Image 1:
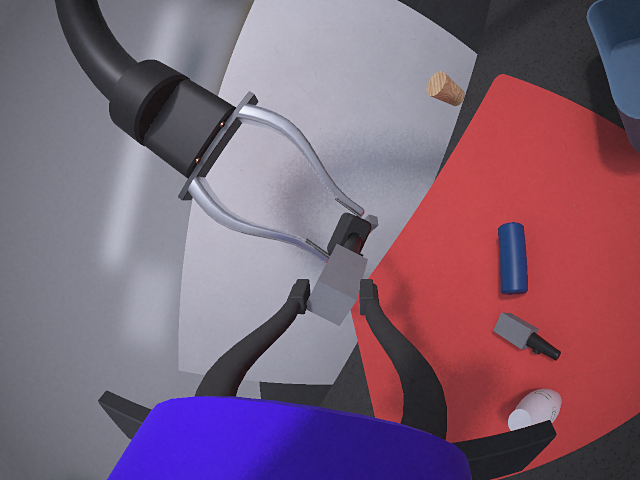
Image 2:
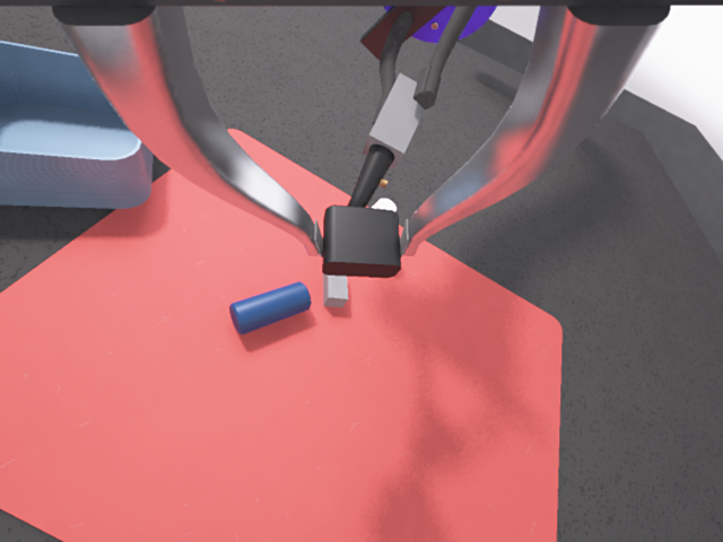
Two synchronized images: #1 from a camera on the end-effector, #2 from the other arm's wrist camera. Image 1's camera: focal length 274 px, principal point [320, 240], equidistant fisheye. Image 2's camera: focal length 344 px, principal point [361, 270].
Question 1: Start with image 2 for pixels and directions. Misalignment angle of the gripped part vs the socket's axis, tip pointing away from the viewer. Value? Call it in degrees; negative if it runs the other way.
9.6
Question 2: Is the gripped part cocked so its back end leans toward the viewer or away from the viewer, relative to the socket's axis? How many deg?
9.6° toward
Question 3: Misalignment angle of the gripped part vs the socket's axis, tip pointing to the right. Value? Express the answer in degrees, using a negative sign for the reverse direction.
-25.4
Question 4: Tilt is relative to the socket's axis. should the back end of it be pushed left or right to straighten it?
left
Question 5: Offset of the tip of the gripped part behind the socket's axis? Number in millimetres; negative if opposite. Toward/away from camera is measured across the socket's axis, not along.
0
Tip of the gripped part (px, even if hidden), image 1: [355, 239]
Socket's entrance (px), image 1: [354, 239]
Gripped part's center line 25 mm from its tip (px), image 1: [348, 256]
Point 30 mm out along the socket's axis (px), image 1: [365, 247]
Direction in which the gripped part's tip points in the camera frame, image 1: [0.28, -0.42, 0.86]
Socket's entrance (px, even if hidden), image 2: [355, 214]
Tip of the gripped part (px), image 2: [355, 209]
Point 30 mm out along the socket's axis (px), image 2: [354, 166]
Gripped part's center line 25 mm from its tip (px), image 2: [374, 168]
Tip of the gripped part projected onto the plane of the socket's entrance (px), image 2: [355, 214]
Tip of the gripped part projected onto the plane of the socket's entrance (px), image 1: [354, 239]
